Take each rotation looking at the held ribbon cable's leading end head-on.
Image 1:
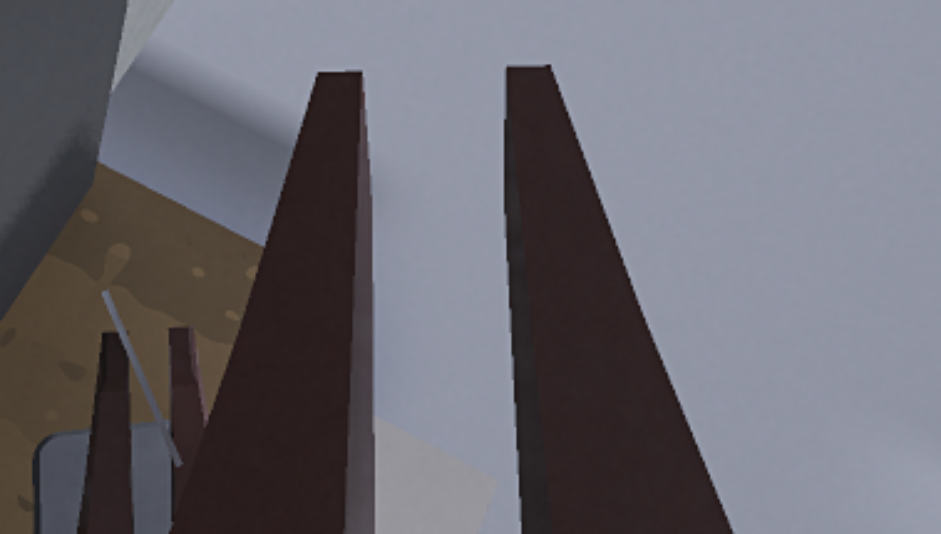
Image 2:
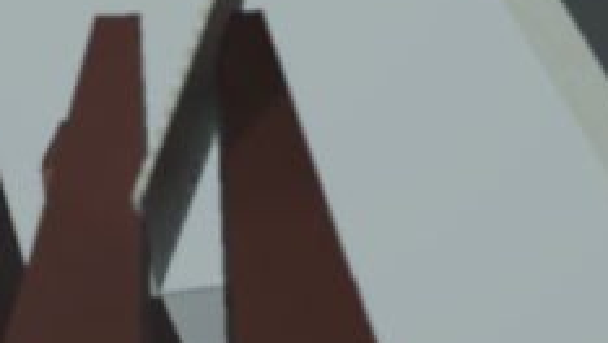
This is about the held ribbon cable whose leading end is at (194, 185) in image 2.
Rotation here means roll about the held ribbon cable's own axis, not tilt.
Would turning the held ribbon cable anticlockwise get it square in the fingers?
No
